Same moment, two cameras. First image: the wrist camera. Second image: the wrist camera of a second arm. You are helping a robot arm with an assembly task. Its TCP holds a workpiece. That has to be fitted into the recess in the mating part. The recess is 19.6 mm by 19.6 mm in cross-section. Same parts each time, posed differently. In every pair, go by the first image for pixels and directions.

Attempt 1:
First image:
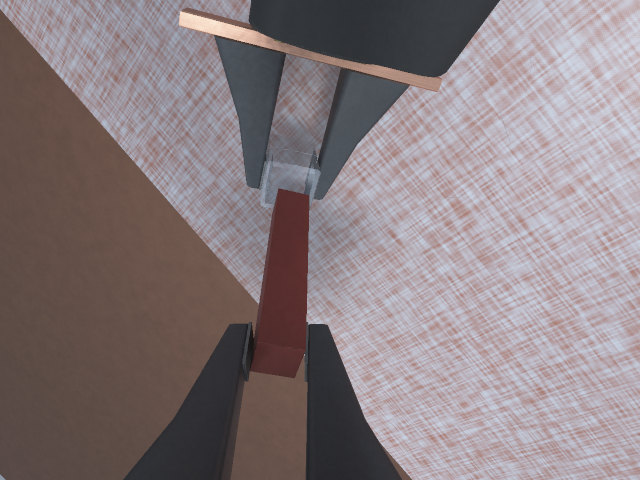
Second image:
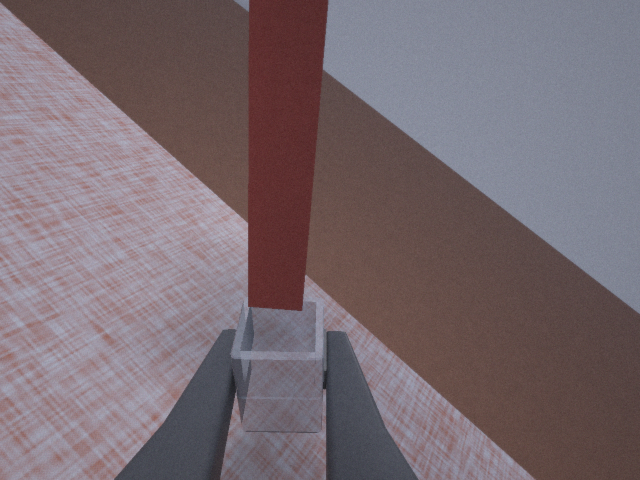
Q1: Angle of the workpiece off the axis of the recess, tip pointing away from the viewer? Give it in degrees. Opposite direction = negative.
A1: -2
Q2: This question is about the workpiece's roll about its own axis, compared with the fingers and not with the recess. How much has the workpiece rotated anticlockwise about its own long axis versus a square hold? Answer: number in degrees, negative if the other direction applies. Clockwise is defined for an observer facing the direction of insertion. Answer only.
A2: -15
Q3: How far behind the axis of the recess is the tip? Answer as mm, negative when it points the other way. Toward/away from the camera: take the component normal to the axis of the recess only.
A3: 2.9
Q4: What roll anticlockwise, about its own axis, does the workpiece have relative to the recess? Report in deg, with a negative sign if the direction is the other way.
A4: -1
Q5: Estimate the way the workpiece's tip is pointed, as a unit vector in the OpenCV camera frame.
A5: [-0.01, -0.61, 0.79]

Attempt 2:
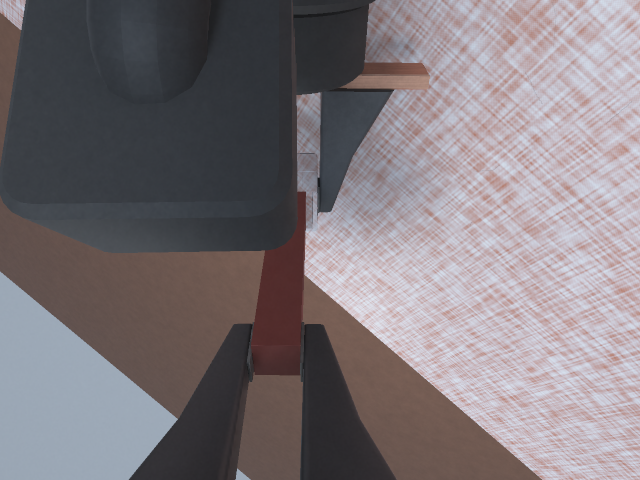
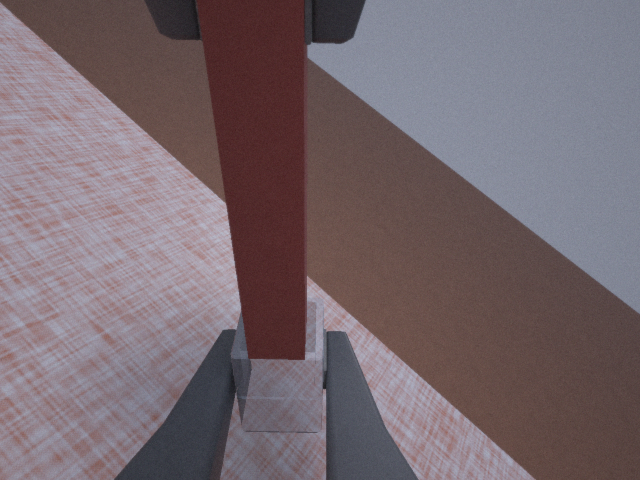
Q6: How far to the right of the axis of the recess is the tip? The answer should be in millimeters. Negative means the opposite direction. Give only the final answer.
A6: -0.9
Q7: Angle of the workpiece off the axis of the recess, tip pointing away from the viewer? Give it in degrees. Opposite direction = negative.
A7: 6
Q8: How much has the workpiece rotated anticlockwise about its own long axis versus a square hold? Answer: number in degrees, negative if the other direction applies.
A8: 0
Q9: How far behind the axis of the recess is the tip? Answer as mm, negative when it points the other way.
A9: -7.2
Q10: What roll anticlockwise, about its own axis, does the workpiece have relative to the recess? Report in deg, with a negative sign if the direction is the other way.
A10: 0
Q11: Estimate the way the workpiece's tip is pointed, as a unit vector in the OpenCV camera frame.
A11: [-0.01, -0.61, 0.79]

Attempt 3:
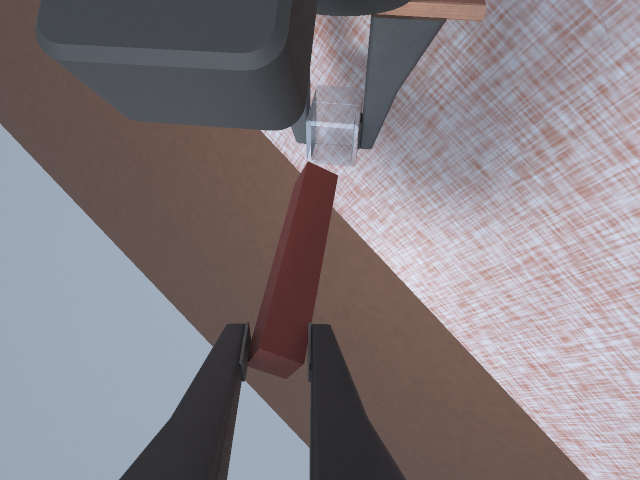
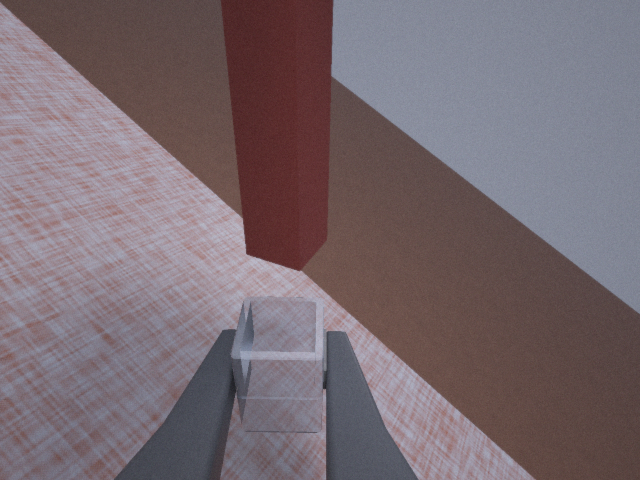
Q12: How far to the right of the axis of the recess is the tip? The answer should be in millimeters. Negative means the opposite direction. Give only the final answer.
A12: -3.3
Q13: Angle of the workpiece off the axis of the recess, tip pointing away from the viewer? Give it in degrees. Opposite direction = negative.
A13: 0
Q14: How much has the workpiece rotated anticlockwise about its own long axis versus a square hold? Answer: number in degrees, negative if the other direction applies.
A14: -25
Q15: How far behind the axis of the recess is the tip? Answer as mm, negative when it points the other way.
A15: -2.0
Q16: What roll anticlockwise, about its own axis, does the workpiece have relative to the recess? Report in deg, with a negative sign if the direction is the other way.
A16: -25
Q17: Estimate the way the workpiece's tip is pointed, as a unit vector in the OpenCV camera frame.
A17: [0.14, -0.74, 0.65]

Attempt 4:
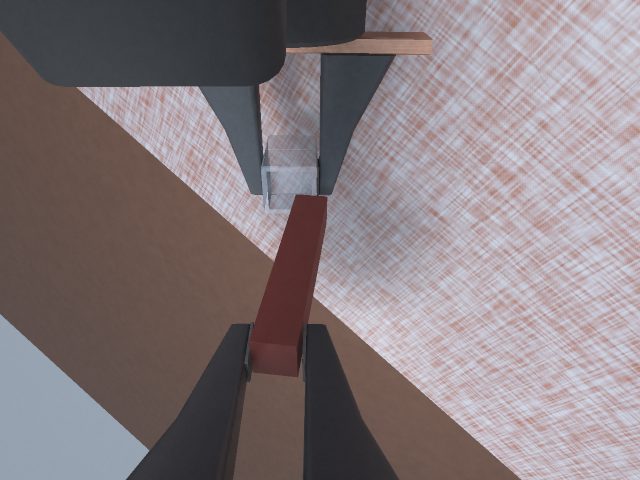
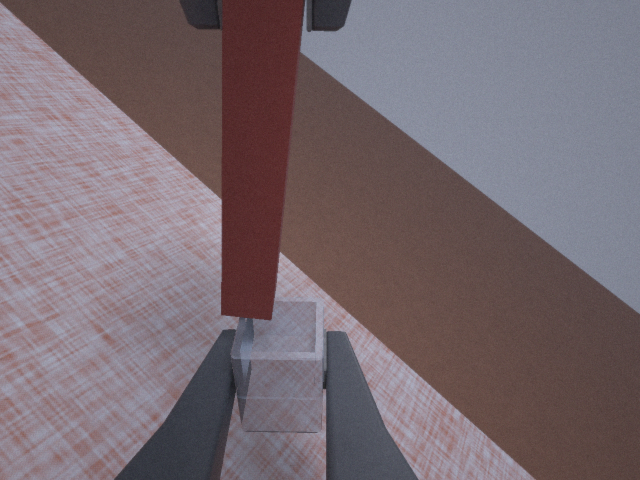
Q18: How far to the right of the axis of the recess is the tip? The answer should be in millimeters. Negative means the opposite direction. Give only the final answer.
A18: 10.2
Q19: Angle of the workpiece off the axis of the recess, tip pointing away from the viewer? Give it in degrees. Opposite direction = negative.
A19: 1
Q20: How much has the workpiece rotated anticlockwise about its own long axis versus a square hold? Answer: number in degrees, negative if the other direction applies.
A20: 0
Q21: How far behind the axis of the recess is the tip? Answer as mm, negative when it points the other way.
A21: 7.8
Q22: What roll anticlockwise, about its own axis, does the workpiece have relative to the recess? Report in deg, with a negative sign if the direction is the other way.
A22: 0
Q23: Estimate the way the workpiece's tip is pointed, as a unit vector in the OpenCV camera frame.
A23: [0.11, -0.58, 0.80]

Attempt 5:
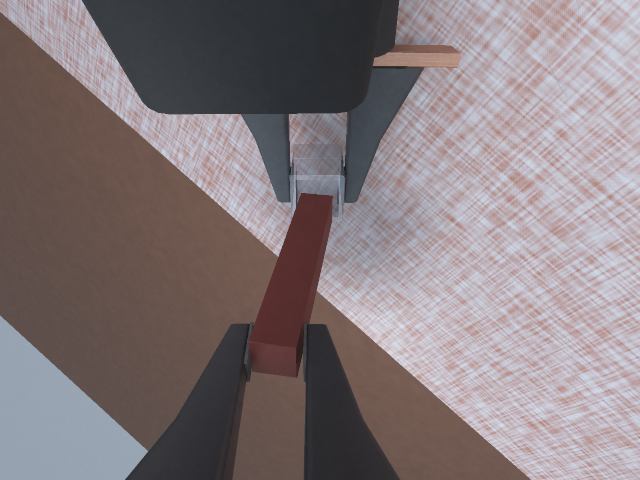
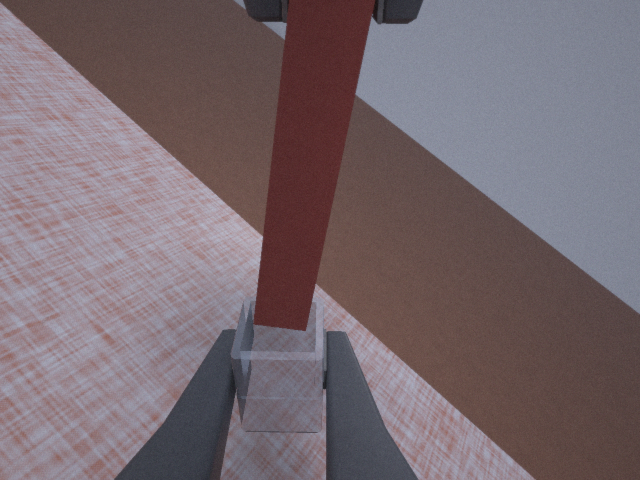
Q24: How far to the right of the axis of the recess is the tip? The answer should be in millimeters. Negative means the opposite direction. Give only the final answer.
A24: -0.3
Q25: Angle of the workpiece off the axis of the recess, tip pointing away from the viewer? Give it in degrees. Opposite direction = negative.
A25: 1
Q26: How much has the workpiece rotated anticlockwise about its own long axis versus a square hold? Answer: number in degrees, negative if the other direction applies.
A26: 0
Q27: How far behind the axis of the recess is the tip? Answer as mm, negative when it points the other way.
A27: 2.3
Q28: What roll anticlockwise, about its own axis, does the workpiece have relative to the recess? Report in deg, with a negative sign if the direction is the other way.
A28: 0
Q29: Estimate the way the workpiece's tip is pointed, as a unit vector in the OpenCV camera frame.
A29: [0.15, -0.59, 0.79]

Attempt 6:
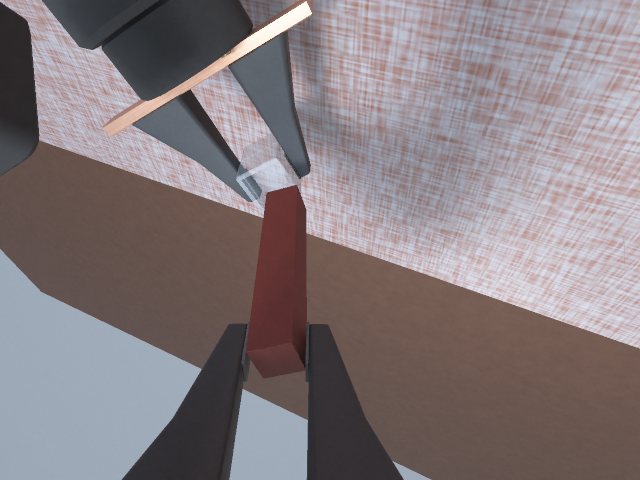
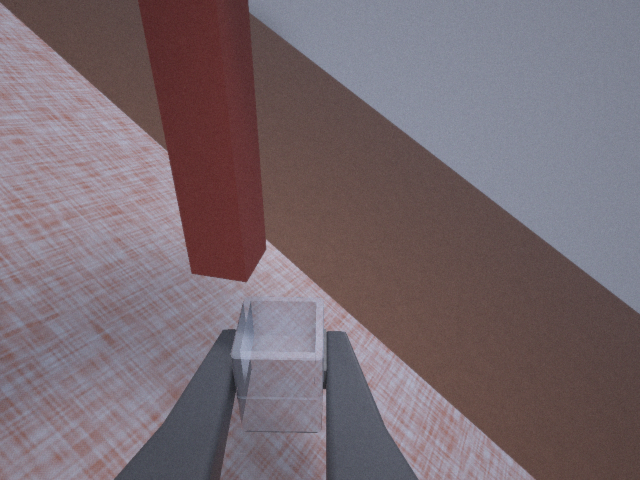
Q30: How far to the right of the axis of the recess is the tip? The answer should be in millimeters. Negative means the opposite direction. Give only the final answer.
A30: 9.2
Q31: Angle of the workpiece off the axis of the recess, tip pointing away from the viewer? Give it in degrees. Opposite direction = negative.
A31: 0
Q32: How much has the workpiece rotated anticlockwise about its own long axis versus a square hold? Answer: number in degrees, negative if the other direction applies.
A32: 17
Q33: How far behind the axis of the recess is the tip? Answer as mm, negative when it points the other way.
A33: -7.3
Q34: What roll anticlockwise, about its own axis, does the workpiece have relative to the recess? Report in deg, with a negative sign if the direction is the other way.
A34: -12
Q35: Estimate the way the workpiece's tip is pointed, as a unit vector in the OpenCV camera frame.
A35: [-0.03, -0.63, 0.78]
